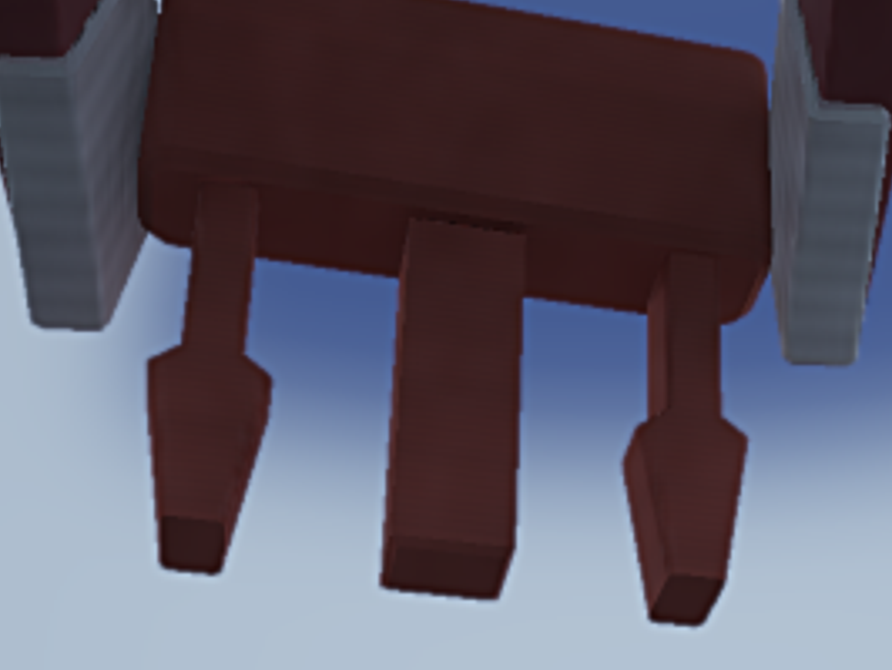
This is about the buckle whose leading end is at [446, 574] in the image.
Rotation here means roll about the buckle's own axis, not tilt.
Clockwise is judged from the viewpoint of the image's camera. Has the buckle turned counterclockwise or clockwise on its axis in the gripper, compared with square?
clockwise

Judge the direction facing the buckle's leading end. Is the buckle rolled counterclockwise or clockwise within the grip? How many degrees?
9.8 degrees clockwise
